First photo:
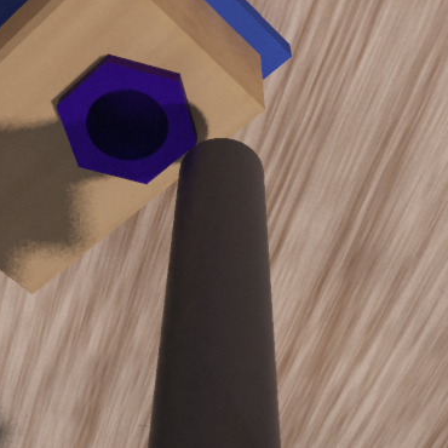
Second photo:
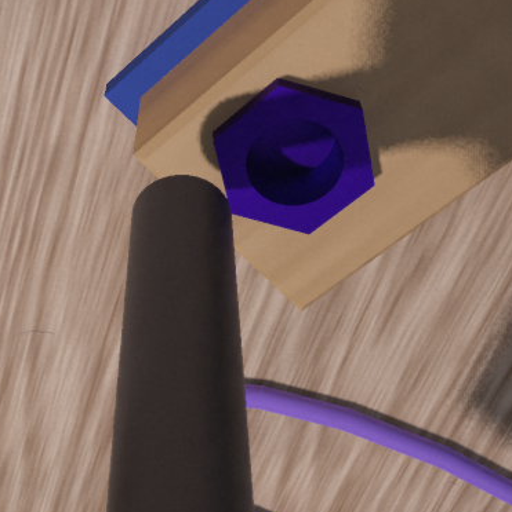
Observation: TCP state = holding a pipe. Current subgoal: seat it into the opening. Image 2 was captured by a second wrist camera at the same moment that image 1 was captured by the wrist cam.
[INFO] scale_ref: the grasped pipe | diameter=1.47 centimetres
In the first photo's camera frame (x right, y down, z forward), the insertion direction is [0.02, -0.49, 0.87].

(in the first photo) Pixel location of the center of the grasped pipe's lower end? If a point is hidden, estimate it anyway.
(221, 175)

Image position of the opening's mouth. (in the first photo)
(127, 125)

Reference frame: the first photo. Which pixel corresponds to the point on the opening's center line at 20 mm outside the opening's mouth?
(115, 184)

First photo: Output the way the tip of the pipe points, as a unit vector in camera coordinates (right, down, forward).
[0.04, -0.45, 0.89]

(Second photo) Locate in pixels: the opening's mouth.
(294, 163)

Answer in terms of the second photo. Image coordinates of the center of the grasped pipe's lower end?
(181, 217)

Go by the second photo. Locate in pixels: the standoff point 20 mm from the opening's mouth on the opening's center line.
(307, 226)

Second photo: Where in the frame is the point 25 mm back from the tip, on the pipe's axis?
(181, 325)

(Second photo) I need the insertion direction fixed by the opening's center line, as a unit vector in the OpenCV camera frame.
[0.02, -0.49, 0.87]

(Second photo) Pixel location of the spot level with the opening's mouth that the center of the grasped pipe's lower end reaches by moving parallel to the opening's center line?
(183, 164)

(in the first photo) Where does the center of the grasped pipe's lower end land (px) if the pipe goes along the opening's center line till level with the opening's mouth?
(221, 125)

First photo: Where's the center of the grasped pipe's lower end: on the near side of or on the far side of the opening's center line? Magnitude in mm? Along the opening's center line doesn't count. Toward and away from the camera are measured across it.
2.2 mm to the near side

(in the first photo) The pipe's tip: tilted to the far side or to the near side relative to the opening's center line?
far side

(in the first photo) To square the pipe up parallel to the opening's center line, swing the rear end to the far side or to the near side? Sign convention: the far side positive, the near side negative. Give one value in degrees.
3

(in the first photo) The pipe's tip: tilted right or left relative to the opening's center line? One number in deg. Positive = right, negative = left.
1

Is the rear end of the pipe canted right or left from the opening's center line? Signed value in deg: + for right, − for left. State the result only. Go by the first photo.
-1

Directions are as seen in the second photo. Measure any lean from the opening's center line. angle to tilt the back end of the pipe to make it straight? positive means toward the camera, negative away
+3°
